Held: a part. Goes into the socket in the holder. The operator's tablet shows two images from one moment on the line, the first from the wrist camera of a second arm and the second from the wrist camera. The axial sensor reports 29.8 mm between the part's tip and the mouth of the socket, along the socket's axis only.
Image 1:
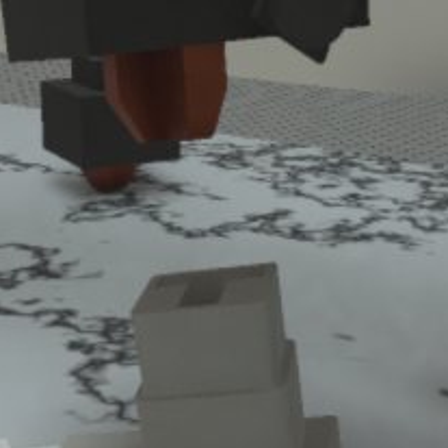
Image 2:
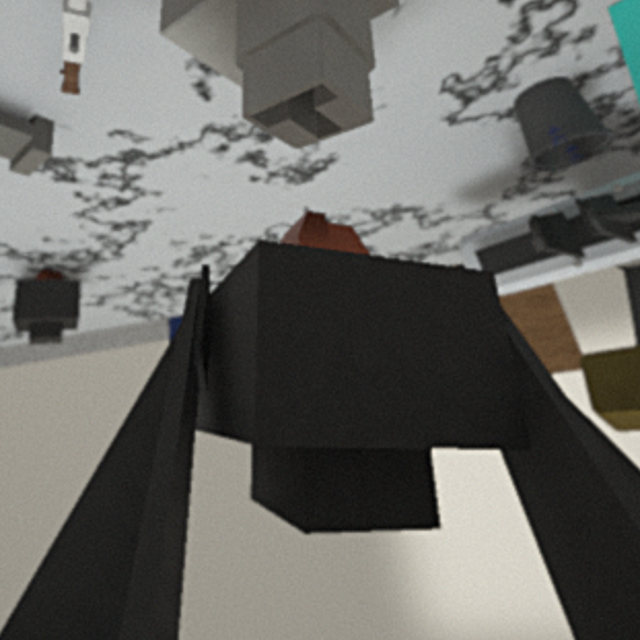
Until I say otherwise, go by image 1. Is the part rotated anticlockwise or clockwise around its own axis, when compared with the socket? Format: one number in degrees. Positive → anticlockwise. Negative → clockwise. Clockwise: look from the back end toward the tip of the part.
32.6

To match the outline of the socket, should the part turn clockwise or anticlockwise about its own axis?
clockwise

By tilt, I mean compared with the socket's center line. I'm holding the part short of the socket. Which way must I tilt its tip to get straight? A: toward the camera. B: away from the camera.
B

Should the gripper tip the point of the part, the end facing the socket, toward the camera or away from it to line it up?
Away from it

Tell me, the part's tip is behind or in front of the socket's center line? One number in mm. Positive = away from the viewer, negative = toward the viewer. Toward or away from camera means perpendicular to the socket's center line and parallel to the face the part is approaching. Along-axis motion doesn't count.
-2.8

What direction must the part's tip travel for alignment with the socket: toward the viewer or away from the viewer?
away

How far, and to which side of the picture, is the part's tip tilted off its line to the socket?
3.4° to the left

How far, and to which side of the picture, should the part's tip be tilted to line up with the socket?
3.4° to the right
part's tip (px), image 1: (185, 138)
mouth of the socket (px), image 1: (205, 287)
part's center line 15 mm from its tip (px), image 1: (178, 53)
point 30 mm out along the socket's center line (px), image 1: (184, 135)
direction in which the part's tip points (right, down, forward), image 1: [0.10, 0.93, 0.36]
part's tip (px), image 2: (322, 225)
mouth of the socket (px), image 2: (308, 118)
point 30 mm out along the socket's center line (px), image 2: (314, 224)
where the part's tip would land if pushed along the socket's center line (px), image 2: (316, 121)
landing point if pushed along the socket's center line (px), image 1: (207, 291)

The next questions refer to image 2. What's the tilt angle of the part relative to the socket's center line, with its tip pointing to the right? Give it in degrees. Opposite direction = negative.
0.9
